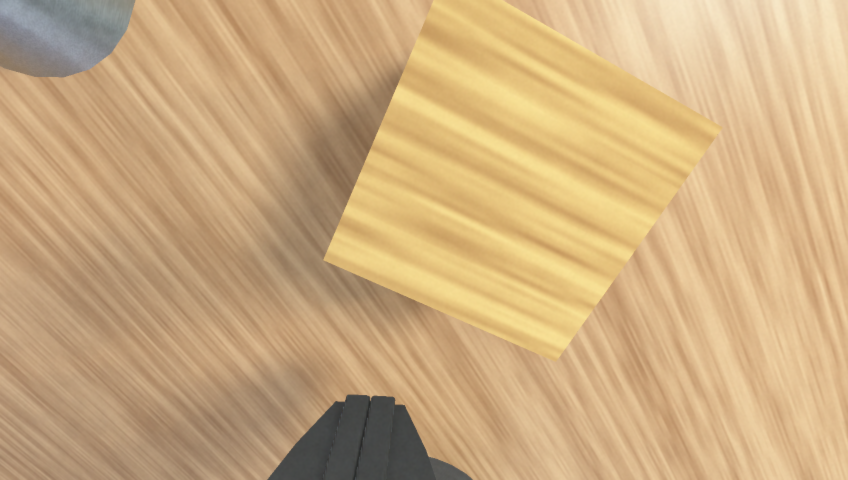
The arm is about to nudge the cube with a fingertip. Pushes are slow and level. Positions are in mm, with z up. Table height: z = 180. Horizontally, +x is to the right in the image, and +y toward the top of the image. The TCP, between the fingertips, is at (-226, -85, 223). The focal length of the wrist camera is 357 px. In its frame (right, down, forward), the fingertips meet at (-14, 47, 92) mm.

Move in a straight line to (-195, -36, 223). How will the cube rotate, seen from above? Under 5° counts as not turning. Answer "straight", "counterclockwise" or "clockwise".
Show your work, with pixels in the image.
The push goes from (370, 423) to (506, 242).
In the image, it goes mostly up.
The center of mass is at (487, 177). Projected to the push's height, it's at (500, 189).
The push's line passes right of the center of mass.
Pushing up, right of the center of mass, turns it counterclockwise.
Answer: counterclockwise
